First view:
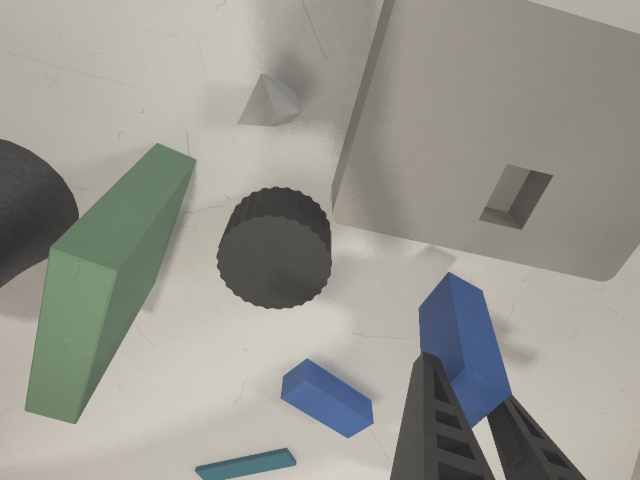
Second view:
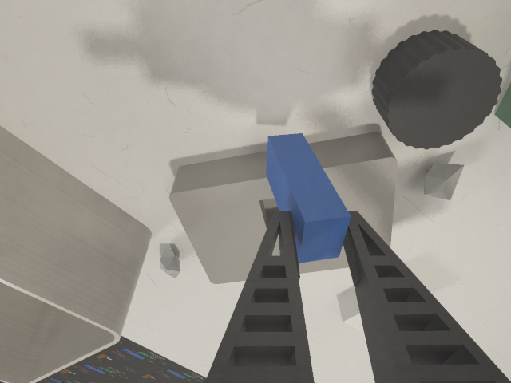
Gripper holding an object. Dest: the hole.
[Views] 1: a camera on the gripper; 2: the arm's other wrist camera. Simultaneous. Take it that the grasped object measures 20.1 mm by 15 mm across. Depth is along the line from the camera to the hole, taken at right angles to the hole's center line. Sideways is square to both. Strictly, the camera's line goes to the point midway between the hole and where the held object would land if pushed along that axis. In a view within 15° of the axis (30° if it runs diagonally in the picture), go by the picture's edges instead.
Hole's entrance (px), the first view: (514, 198)
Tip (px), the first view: (449, 299)
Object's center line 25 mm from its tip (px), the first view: (456, 341)
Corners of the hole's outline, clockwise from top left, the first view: (507, 163), (553, 175), (521, 230), (478, 220)
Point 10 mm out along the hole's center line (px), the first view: (526, 211)
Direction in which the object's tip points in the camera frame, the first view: [0.18, -0.44, 0.88]
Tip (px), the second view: (283, 154)
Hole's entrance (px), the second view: (278, 213)
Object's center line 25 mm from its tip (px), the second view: (300, 190)
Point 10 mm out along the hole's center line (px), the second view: (279, 226)
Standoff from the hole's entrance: 8.1 mm
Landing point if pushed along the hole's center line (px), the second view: (282, 144)
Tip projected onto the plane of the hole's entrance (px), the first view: (444, 286)
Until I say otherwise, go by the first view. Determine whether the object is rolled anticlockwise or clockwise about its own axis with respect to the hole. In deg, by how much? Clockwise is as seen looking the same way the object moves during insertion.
13 degrees clockwise
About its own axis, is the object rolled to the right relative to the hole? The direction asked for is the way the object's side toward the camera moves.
Yes
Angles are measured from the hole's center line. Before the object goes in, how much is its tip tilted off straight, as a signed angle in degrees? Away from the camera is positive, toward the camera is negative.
+10°
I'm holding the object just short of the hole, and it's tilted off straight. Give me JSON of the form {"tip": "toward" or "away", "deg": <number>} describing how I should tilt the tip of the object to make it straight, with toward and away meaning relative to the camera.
{"tip": "toward", "deg": 10}
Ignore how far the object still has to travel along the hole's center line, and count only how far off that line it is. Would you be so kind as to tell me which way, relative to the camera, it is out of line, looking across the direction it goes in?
Away from the camera
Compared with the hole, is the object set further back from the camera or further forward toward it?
Further back
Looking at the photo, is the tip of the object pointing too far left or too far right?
It's pointing too far right.
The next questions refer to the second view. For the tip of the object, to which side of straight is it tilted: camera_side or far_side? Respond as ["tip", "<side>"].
["tip", "camera_side"]
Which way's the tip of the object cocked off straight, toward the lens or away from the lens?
Toward
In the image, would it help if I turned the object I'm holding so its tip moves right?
Yes
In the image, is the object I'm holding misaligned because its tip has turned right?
No
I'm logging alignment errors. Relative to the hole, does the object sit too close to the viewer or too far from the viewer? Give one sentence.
It sits too close to the viewer.
